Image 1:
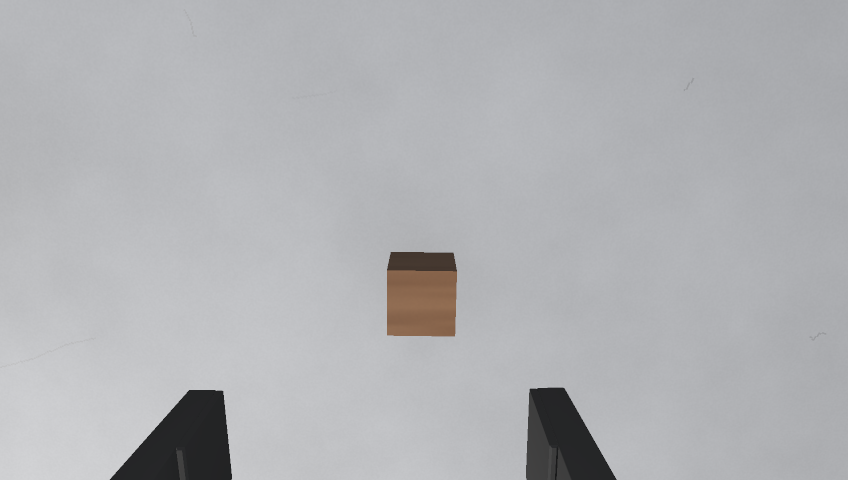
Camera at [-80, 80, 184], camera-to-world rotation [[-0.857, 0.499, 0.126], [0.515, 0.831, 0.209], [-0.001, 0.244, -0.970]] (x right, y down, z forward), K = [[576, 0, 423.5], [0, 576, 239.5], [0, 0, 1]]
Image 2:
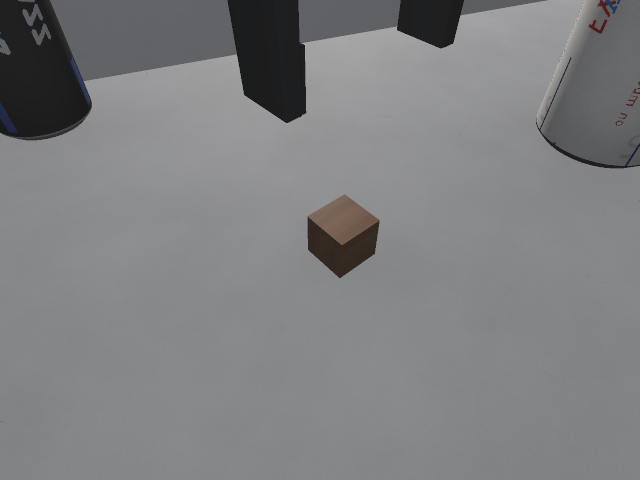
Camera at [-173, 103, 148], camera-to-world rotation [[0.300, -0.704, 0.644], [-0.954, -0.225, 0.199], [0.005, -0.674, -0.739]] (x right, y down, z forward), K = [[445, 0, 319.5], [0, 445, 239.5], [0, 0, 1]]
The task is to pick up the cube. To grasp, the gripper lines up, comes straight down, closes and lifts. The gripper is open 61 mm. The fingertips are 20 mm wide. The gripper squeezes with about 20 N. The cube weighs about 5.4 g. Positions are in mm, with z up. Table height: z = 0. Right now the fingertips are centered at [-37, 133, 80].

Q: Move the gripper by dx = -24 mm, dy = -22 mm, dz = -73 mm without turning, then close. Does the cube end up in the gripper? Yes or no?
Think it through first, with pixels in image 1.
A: Open fingertips: [325, 213] and [519, 212]
Their height above the table: 7 mm
Way in: clear.
Between the pads: nothing. They close 4 mm to the side of it.
Answer: No

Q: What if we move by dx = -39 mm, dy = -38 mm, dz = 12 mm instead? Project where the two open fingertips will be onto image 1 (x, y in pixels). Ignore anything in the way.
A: [260, 189] and [640, 186]

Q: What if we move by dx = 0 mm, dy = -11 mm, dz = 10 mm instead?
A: [176, 422] and [509, 420]

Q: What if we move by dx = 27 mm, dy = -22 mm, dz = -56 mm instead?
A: [172, 311] and [377, 310]

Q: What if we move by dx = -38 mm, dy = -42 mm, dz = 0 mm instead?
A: [263, 163] and [600, 161]

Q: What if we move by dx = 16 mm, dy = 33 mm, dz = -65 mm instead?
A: [311, 418] and [496, 417]

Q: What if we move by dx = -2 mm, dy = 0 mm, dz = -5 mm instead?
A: [242, 418] and [530, 416]

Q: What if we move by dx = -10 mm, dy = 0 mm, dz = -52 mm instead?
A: [315, 316] and [525, 315]
